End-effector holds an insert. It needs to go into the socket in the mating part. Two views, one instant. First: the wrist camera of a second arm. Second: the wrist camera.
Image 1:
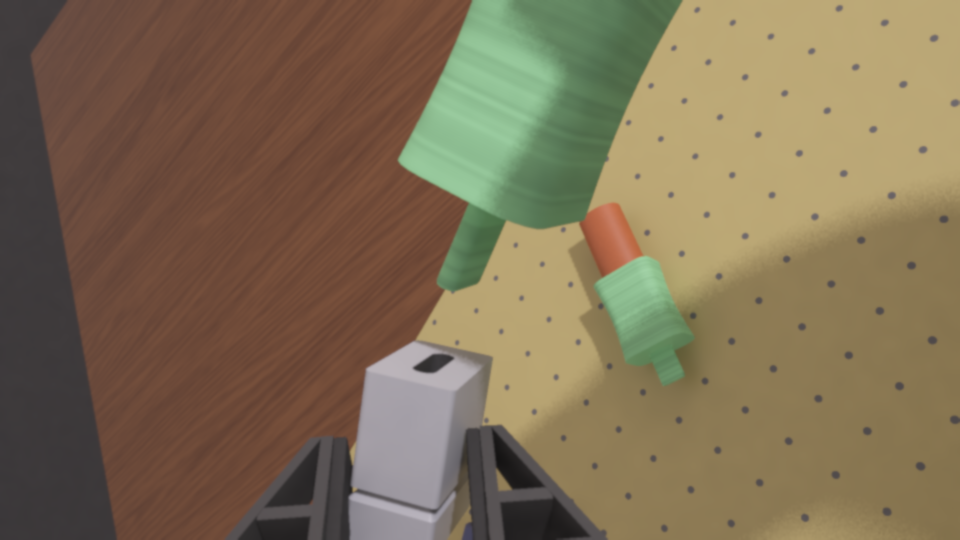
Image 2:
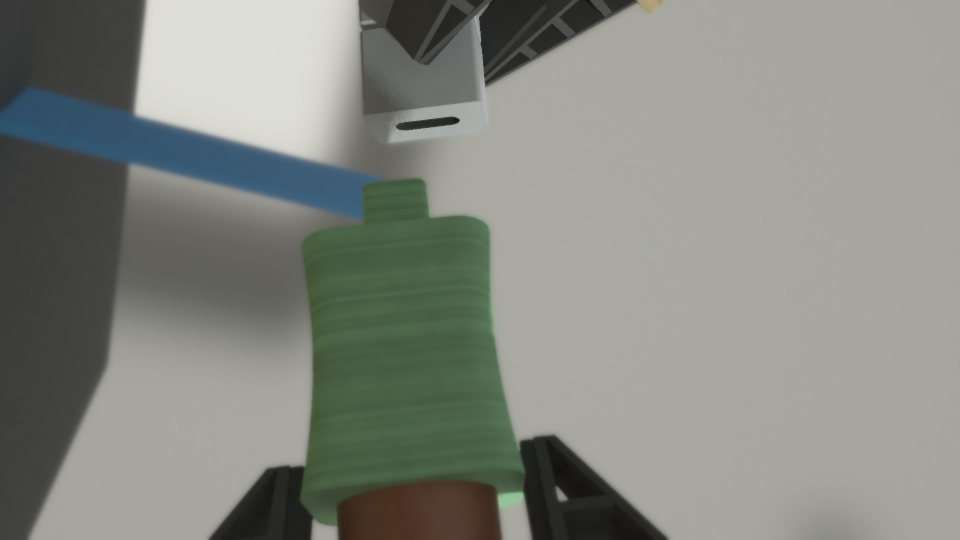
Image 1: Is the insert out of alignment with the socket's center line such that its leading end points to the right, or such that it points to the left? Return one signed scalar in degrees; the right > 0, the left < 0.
-14
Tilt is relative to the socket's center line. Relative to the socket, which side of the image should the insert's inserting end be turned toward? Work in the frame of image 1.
Right
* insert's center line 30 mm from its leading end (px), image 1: [547, 74]
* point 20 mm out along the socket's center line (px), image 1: [456, 211]
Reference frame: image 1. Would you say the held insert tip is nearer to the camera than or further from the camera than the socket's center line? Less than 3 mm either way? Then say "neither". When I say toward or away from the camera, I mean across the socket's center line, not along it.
further
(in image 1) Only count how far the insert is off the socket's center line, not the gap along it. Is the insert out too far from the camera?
Yes
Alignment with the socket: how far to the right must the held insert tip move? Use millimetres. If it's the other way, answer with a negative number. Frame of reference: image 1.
-1.5
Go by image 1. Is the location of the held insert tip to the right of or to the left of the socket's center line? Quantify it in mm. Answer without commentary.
right, 1.5 mm
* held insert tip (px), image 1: [458, 282]
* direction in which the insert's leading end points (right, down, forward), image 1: [-0.38, 0.88, 0.28]
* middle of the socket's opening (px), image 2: [427, 123]
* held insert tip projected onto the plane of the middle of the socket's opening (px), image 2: [391, 128]
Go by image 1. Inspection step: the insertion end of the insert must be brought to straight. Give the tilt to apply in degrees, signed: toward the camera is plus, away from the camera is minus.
9°
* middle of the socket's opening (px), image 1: [434, 362]
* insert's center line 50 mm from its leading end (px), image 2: [417, 499]
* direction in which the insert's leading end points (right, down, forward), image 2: [-0.11, -0.85, 0.51]
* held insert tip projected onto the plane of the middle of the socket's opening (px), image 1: [447, 352]
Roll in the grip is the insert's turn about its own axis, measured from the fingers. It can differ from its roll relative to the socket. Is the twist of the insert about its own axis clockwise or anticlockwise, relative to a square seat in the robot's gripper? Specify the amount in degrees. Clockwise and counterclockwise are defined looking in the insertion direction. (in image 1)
0°
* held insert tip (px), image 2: [394, 185]
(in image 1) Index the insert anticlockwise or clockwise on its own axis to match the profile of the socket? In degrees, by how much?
anticlockwise, 8°
